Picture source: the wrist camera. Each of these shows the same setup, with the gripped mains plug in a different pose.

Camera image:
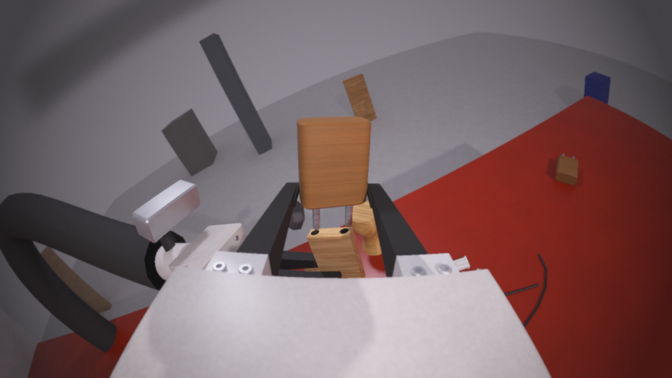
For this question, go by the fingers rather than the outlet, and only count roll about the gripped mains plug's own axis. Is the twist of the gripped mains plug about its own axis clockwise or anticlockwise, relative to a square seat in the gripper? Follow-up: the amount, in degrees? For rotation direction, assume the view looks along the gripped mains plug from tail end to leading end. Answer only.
14 degrees anticlockwise
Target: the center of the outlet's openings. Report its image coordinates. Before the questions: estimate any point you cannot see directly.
(329, 231)

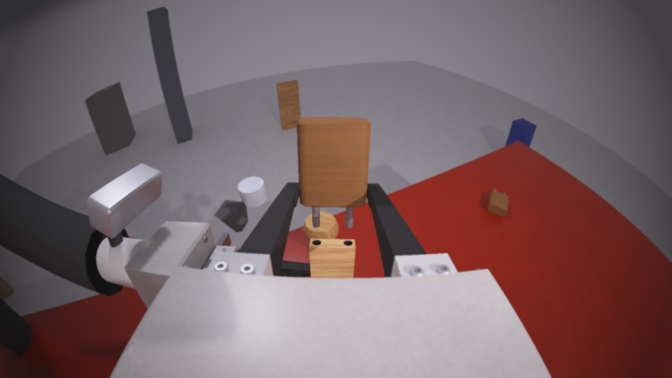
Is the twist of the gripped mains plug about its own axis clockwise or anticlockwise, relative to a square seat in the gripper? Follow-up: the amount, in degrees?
0 degrees
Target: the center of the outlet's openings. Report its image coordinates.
(332, 242)
